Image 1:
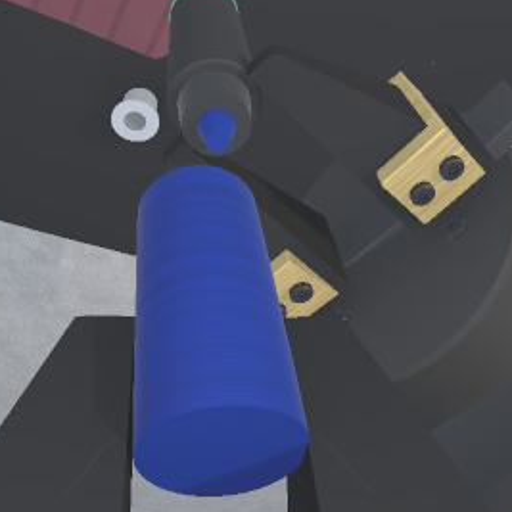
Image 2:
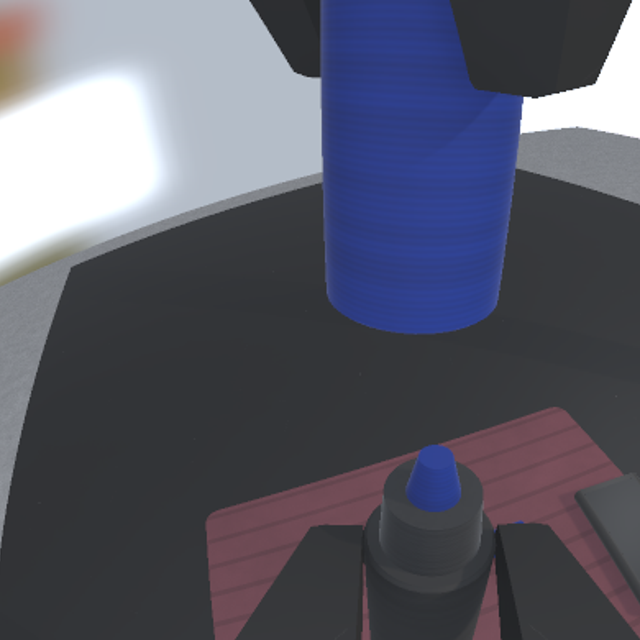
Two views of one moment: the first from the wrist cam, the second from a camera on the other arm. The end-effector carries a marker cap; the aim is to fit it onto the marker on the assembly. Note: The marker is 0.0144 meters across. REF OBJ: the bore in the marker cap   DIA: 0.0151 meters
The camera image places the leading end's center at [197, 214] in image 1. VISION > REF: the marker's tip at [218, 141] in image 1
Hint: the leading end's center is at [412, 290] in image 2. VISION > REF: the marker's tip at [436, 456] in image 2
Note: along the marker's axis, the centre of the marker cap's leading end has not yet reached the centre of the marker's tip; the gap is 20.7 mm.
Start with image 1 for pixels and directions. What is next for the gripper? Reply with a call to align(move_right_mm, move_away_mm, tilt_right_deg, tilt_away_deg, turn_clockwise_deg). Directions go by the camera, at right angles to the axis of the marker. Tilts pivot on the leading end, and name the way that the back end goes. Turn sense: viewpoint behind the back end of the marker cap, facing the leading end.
align(4.1, -0.5, -2, -1, 0)
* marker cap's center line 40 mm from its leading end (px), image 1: [221, 452]
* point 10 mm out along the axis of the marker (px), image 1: [221, 171]
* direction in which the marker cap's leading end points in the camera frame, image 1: [-0.03, -0.52, 0.85]
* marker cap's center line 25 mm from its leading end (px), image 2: [425, 35]
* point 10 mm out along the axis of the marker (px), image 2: [441, 389]
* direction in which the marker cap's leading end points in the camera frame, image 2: [-0.03, 0.78, 0.63]
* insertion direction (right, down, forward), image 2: [-0.01, 0.80, 0.60]
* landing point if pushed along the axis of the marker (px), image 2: [408, 442]
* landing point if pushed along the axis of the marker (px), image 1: [194, 145]
